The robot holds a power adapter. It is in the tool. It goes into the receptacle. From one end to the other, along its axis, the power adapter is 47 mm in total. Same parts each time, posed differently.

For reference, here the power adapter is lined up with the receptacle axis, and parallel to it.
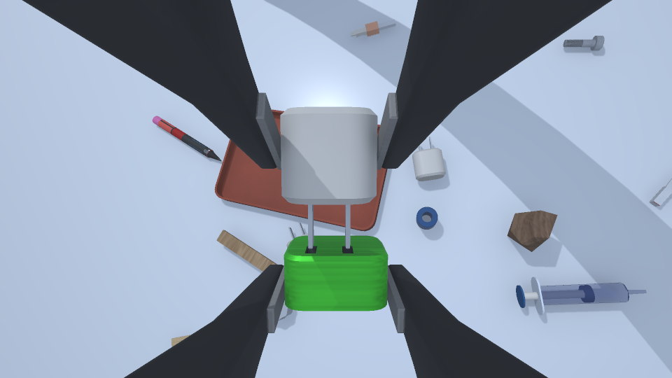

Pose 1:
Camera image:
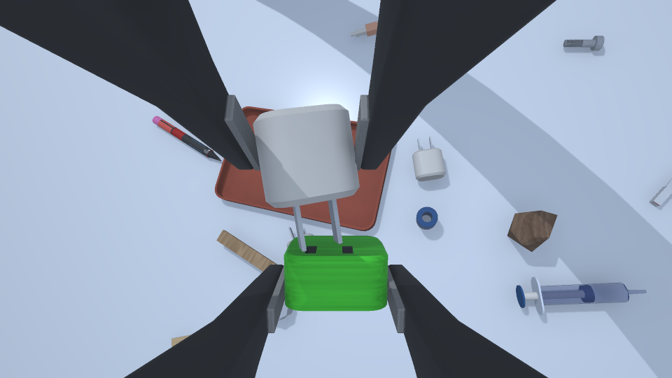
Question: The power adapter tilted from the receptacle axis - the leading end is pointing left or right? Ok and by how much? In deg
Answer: 8.4° right
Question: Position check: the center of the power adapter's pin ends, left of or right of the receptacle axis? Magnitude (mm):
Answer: 3 mm left
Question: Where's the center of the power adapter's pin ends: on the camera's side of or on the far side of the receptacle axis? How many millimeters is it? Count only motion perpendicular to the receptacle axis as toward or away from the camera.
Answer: 0 mm
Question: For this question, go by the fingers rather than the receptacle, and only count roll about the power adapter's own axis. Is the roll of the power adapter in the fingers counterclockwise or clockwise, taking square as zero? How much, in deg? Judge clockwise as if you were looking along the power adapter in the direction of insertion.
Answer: 15.2° counterclockwise
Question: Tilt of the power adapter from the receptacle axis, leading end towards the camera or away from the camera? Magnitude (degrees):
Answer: 2.5° towards
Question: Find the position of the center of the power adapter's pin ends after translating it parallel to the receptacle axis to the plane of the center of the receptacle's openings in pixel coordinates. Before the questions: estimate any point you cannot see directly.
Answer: (320, 249)
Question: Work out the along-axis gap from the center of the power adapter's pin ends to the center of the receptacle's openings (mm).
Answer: 1

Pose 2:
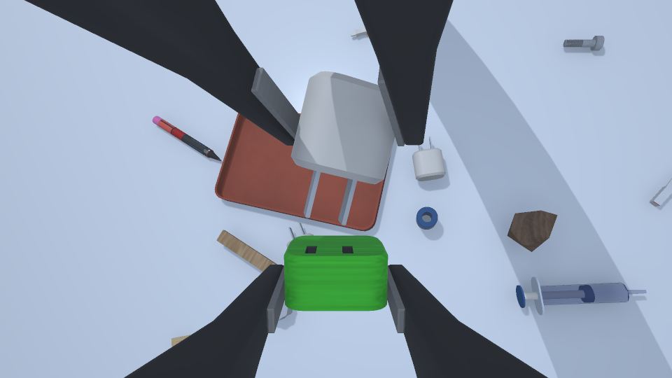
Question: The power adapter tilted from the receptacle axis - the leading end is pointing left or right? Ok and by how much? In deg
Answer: 14.0° left
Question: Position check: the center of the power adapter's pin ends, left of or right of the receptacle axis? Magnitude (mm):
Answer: 2 mm left
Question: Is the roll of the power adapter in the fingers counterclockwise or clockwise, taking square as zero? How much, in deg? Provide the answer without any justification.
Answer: 31.3° counterclockwise
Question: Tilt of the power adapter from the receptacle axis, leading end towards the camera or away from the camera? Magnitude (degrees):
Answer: 0.7° towards
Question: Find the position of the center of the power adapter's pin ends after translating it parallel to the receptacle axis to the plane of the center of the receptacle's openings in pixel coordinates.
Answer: (324, 249)
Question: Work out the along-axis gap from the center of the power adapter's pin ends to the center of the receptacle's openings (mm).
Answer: 11

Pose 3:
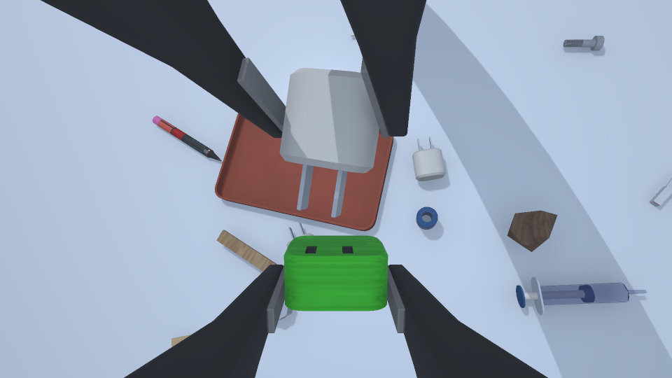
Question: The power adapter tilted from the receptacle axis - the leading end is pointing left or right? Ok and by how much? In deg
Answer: 8.7° left
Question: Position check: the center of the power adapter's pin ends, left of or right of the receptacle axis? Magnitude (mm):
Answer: 4 mm left
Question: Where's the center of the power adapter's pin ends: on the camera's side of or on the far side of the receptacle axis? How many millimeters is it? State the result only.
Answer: 2 mm to the far side
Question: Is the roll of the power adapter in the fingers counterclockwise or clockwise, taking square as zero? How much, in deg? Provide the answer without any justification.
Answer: 0.2° counterclockwise
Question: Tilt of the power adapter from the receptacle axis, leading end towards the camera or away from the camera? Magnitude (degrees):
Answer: 0.6° towards
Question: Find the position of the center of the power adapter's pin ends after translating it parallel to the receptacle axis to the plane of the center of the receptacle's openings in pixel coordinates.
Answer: (318, 248)
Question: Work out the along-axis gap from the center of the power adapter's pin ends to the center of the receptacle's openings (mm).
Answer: 13

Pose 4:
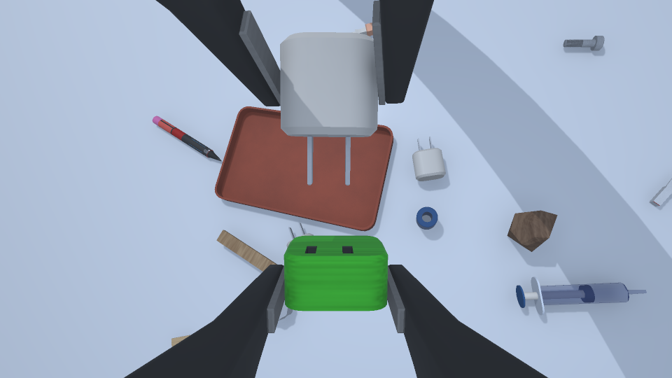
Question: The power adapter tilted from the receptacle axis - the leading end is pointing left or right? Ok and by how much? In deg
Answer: 0.6° left
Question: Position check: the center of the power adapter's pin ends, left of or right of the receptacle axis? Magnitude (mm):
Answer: 0 mm
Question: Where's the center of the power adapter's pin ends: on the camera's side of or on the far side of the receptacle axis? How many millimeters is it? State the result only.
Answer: 0 mm
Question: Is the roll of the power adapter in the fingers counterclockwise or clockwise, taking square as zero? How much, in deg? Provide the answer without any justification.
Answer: 10.5° counterclockwise
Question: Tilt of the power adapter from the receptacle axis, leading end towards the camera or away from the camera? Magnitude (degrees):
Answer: 0.3° towards
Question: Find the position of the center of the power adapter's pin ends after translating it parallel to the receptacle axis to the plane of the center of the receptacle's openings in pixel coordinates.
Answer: (328, 249)
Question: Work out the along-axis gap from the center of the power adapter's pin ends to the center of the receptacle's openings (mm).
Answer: 23

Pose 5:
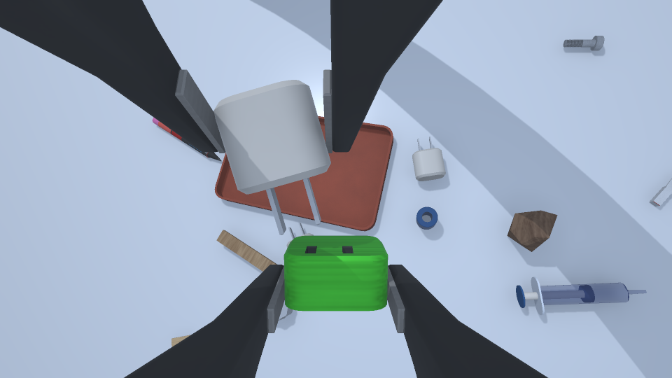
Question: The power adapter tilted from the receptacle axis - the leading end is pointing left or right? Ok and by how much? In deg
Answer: 15.7° right
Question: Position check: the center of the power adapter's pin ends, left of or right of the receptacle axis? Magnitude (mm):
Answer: 10 mm left
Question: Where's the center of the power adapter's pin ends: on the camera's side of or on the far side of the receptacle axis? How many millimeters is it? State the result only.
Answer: 0 mm
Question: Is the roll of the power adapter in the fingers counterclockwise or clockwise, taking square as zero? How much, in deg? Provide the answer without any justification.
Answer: 0.1° clockwise
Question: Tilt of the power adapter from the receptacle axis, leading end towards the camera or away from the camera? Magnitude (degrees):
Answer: 1.6° towards
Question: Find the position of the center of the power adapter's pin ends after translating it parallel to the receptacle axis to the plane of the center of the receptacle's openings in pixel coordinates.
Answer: (301, 250)
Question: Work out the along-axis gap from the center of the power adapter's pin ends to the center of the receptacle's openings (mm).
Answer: 8

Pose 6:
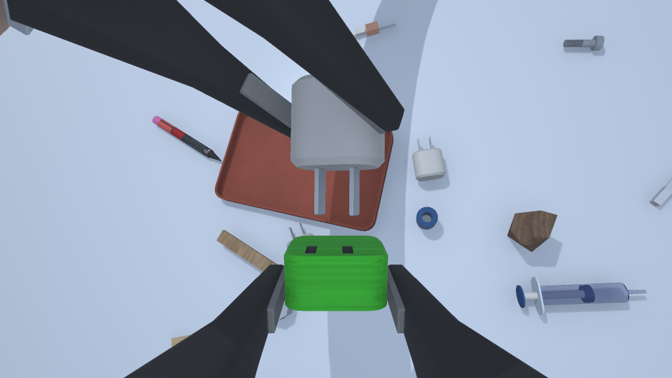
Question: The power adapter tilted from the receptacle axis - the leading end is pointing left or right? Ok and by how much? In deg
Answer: 0.7° left
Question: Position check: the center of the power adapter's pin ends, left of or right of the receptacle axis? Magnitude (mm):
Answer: 3 mm right
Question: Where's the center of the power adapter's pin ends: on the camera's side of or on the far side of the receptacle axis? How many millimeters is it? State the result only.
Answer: 0 mm
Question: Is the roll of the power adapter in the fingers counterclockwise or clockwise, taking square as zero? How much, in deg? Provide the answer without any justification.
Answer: 27.7° counterclockwise
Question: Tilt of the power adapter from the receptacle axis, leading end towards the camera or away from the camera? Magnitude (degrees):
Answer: 9.2° towards
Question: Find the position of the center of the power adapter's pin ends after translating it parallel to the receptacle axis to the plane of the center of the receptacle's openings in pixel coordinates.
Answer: (336, 249)
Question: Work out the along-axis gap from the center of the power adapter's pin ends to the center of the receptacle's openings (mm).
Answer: 12

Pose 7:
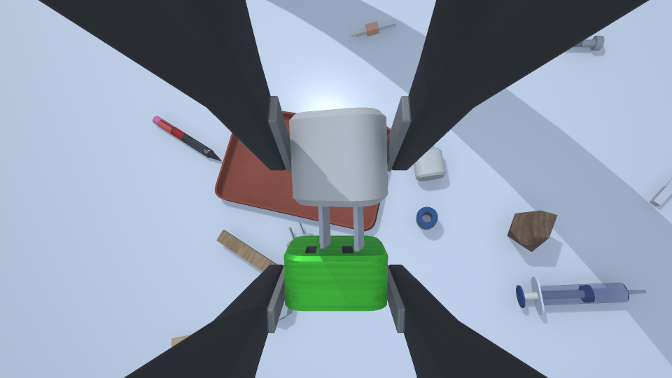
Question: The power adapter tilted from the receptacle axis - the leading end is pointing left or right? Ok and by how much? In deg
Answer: 2.2° right
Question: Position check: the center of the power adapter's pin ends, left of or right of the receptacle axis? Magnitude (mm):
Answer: 4 mm right
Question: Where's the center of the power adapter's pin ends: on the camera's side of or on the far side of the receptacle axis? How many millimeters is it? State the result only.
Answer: 0 mm
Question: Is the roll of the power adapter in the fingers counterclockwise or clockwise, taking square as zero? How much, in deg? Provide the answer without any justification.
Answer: 22.0° clockwise
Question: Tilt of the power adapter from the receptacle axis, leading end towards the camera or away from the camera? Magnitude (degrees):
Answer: 0.4° towards
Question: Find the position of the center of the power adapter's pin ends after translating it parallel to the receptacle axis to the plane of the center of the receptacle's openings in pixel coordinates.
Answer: (342, 249)
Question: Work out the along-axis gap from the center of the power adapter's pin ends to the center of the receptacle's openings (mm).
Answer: 0
